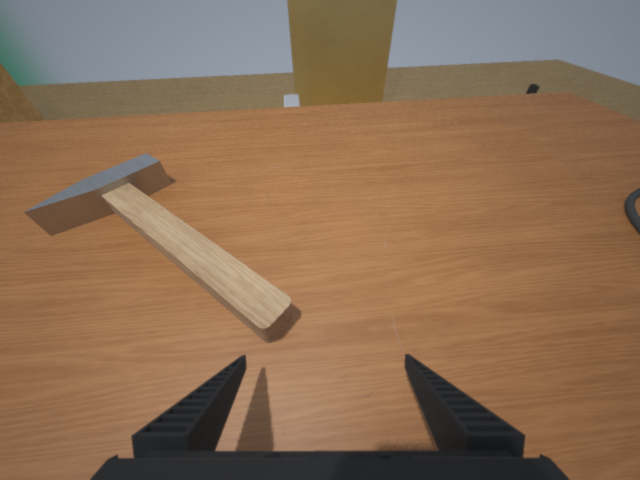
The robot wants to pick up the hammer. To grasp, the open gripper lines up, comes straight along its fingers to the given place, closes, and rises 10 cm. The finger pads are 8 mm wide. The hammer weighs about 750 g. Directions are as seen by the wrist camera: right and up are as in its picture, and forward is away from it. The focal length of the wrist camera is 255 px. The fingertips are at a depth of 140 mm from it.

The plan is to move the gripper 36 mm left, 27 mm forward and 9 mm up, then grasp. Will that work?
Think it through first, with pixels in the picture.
Open fingertips: (203, 328) and (335, 327)
Their height above the table: 11 mm
Way in: clear.
The fingers overlap it by 11 mm from their tips.
They meet a corner or a slope.
That's too steep for friction to hold.
Answer: No

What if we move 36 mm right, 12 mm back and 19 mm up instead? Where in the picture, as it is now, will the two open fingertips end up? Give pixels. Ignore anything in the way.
(310, 335) and (484, 333)

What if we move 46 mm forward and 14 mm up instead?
(264, 313) and (383, 312)
